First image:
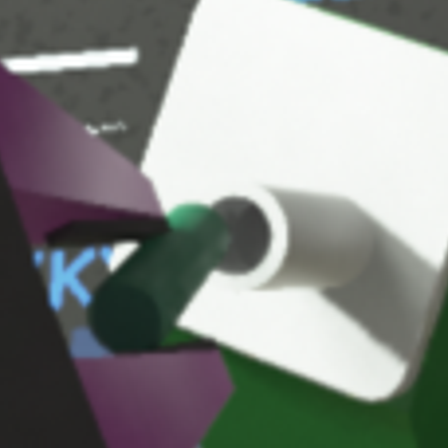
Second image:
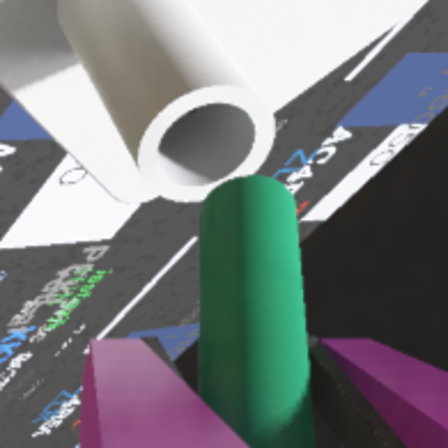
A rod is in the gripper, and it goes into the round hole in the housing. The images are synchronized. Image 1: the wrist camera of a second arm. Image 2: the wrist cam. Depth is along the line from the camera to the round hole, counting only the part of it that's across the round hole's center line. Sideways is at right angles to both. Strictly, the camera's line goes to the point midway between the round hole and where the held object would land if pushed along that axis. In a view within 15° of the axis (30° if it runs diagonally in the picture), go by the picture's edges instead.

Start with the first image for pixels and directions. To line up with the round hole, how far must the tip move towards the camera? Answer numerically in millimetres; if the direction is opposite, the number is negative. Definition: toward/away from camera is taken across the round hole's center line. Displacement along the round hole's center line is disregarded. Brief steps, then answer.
The first image: tip at [194, 235], round hole at [234, 235]
The second image: tip at [247, 206], round hole at [205, 145]
Let g be the gap along the axis, d the offset away from the first image's camera, and s the offset downward in the first image
s ≈ 0.3 mm
In the first image it looks 6.1 mm out along the axis: 0.36 g + 0.93 d = 6.1
In the second image it looks 9.5 mm out along the axis: 0.6 g - 0.33 d - 0.73 s = 9.5
Solving: g = 16.3 mm, d = 0.2 mm
Answer: +0.2

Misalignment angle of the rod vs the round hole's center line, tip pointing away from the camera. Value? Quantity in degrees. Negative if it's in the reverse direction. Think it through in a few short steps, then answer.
Tip at [194, 235]
30 mm back along its center line: [156, 282]
If it were straight, that would be at [114, 231]
The difference has a component of 39.8 px closer to the camera
At about 6.51 px/mm, that's 39.8 / 6.51 = 6.1 mm
Its back end leans asin(6.1 / 30) = 12° that way, so its tip points farther from the camera
Answer: +12

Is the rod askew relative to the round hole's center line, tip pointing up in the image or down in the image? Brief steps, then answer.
Tip at [194, 235]
30 mm back along its center line: [156, 282]
If it were straight, that would be at [114, 231]
The difference has a component of 48.0 px down in the image
At about 7.14 px/mm, that's 48.0 / 7.14 = 6.7 mm
Its back end leans asin(6.7 / 30) = 13° that way, so its tip points up in the image
Answer: Up

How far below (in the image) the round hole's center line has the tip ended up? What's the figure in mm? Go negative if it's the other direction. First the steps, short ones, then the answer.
Tip at [194, 235], round hole at [234, 235]
Gap along the axis ≈ 16.3 mm
Pushed straight in, it lands at [232, 237]
Its miss has a component of 1.6 px down in the image
Scale that way ≈ 6.05 px/mm
Offset = 1.6 / 6.05 = 0.3 mm
Answer: +0.3
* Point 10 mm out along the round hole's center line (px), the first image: [211, 234]
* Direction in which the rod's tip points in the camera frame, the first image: [-0.01, -0.05, 1.00]
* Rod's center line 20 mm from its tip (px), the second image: [250, 307]
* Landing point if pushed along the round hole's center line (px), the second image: [206, 142]

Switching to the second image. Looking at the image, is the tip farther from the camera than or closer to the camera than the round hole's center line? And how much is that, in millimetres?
0.4 mm closer
